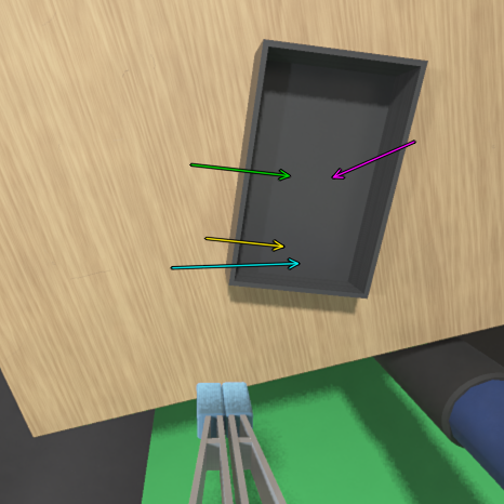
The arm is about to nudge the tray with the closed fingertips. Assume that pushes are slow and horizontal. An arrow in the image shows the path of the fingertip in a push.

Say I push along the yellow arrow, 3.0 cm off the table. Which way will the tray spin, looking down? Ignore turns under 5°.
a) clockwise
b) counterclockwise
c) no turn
b
